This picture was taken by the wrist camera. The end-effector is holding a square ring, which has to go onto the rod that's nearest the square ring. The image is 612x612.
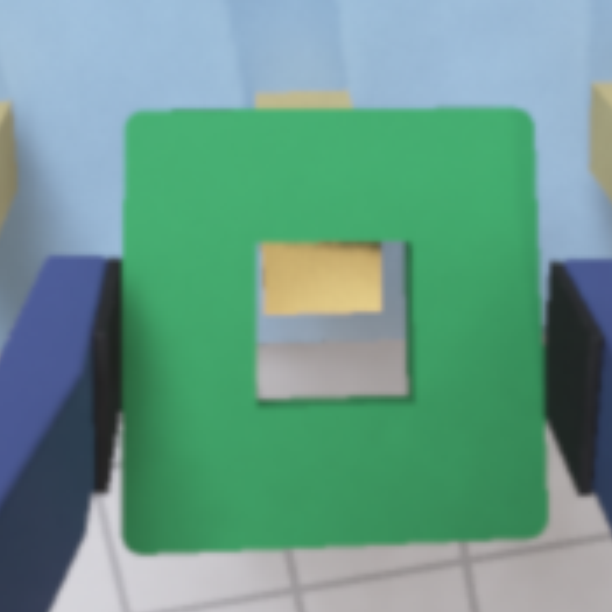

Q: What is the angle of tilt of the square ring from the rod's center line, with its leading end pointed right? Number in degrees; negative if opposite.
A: -7.8

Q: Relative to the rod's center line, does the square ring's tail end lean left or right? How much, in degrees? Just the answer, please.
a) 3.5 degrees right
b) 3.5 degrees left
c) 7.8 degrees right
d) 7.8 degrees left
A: c

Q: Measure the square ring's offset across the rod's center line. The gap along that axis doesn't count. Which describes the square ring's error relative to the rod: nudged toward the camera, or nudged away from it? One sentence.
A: It's nudged toward the camera.

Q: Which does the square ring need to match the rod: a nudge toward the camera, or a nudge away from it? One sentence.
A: It needs a nudge away from the camera.

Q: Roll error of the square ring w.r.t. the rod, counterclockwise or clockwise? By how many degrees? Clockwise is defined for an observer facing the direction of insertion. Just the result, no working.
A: Clockwise, 2.4 degrees

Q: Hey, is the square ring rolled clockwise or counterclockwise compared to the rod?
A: Clockwise

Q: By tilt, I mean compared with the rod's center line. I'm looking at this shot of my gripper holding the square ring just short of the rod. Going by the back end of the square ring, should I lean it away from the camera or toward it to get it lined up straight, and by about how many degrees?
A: Away from the camera, 18.2°

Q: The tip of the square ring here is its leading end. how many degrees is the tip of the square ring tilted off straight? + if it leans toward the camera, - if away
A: -18.2°
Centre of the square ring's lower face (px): (329,316)
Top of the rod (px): (321,259)
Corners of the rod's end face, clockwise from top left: (261,206), (380,202), (380,311), (264,314)
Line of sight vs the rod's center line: 26.9 degrees
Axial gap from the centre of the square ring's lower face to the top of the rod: 17.9 mm
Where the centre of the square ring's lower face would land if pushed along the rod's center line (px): (319,253)
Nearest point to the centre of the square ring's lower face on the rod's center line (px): (331,322)
